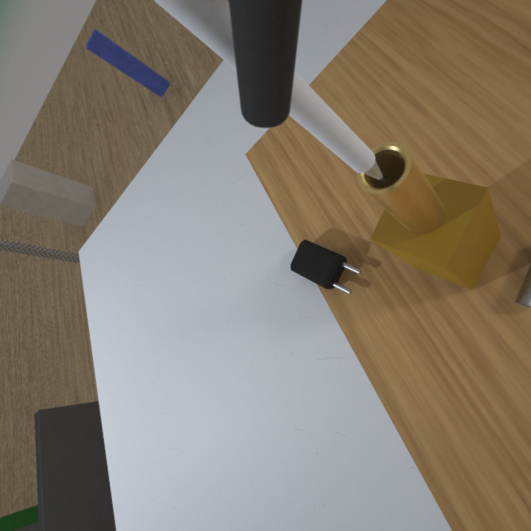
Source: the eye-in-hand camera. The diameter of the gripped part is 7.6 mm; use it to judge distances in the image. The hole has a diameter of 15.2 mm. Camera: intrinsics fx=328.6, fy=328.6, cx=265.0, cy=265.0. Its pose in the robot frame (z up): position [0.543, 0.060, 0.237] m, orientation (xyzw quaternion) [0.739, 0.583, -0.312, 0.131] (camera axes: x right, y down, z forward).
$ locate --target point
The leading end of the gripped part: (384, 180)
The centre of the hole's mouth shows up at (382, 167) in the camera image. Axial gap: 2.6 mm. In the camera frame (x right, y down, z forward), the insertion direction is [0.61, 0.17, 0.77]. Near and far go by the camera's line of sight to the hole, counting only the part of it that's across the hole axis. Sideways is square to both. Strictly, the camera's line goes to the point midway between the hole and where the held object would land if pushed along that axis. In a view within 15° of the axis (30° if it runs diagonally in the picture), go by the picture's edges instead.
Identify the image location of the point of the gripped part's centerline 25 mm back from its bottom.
(353, 152)

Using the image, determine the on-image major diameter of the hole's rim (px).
45 px

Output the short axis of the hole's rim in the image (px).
35 px

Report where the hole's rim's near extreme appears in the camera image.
(394, 181)

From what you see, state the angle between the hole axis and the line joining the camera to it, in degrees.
32°

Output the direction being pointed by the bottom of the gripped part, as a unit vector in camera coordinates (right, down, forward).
[0.64, 0.15, 0.75]

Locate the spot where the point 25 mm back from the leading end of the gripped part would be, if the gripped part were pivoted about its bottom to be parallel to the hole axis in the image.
(356, 150)

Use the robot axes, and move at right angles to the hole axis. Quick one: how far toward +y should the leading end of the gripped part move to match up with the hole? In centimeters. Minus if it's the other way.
0.02

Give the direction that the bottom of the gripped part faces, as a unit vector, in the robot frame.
[0.00, 0.04, -1.00]

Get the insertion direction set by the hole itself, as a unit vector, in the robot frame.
[0.00, 0.00, -1.00]

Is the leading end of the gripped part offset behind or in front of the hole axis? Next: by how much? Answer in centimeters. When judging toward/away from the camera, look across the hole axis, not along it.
in front, 0.60 cm

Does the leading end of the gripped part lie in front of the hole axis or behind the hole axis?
in front

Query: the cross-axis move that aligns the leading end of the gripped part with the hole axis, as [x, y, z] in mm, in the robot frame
[-6.5, 0.2, 0.0]

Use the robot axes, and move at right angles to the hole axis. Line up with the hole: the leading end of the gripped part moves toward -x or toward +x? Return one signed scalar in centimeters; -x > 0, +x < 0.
0.65

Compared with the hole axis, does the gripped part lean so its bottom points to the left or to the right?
right

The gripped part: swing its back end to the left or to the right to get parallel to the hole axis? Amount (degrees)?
right, 2°
